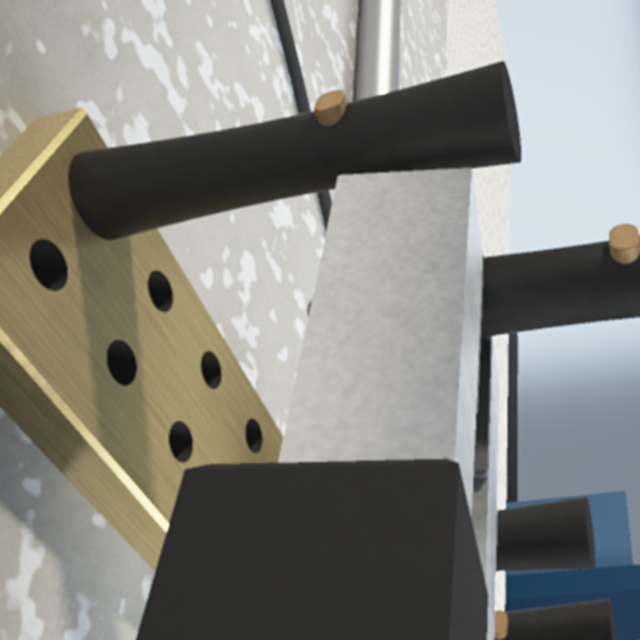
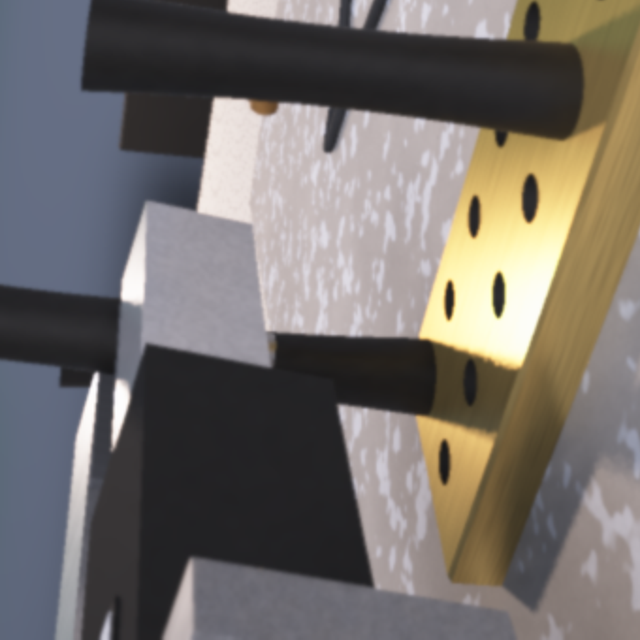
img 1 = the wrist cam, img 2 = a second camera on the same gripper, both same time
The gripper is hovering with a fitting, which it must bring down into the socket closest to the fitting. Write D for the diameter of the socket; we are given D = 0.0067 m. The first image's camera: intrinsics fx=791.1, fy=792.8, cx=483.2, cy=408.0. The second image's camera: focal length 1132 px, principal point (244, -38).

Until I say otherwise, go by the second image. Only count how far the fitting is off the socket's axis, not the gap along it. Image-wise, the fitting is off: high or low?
High

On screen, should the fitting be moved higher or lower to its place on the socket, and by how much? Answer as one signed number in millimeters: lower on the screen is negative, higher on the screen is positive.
-1 mm

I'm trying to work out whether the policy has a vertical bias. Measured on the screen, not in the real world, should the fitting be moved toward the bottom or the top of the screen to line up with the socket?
Bottom

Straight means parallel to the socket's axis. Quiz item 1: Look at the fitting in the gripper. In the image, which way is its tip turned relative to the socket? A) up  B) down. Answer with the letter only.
B

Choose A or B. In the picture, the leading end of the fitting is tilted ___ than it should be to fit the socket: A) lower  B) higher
A

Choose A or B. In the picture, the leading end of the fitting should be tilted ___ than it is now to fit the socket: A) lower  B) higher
B

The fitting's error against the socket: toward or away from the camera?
Away
